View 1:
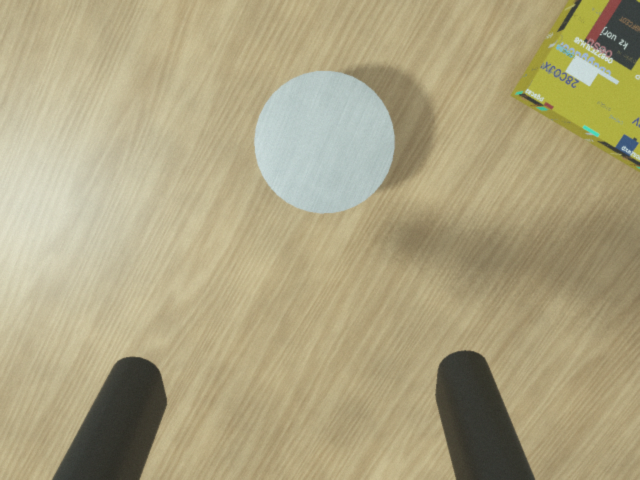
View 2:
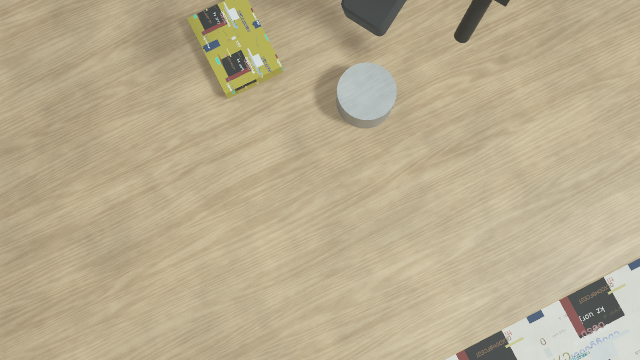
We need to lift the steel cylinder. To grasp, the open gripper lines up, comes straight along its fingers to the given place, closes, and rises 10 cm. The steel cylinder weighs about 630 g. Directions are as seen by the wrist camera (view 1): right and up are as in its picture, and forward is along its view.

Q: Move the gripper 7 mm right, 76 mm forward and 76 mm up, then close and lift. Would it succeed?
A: Yes
